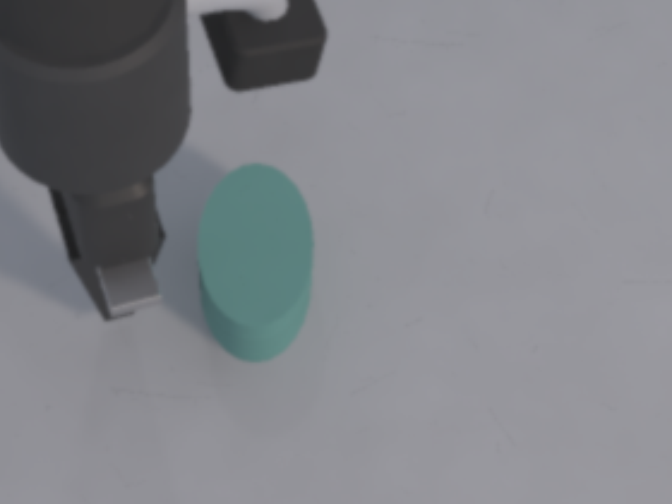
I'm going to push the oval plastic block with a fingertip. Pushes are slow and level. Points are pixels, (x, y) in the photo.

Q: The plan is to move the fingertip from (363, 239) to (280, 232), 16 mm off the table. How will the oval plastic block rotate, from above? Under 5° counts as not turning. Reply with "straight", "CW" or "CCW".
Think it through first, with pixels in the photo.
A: In the photo, it goes mostly left.
The center of mass is at (255, 262).
The push's line passes above the center of mass.
Pushing left, above the center of mass, turns it counterclockwise.
Answer: CCW
